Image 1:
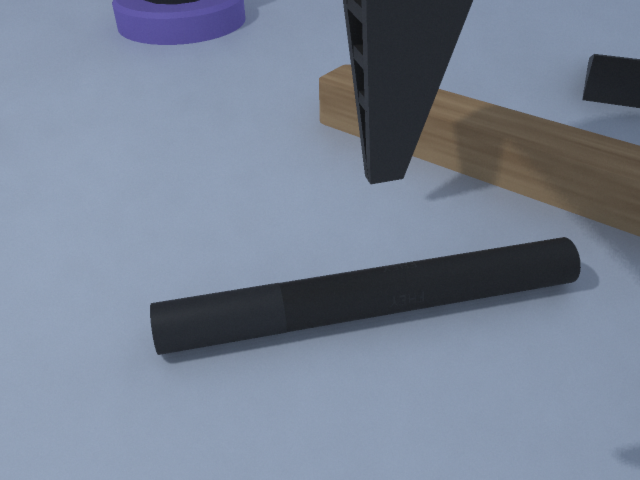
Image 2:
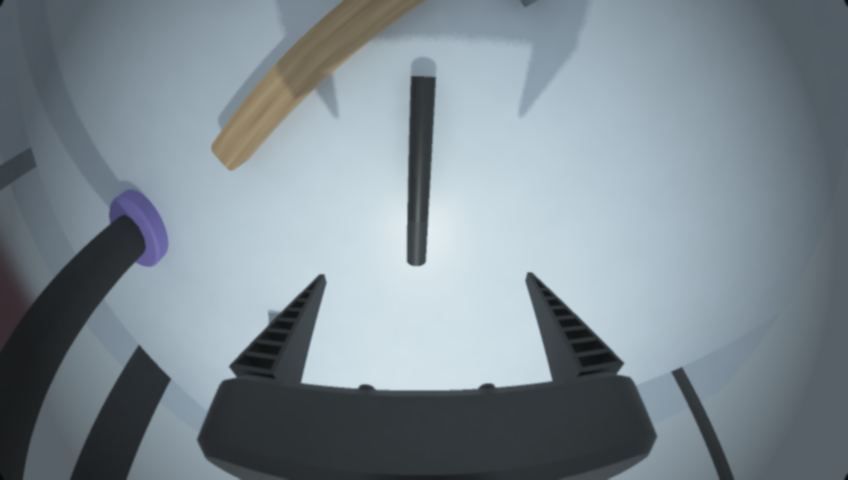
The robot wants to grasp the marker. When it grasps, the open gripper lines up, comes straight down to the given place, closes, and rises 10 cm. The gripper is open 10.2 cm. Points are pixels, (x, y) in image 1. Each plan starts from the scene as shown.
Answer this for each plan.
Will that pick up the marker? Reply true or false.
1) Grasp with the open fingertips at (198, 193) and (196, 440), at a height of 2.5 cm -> false
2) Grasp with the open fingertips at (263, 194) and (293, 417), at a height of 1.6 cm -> false
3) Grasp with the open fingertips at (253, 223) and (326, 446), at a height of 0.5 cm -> true
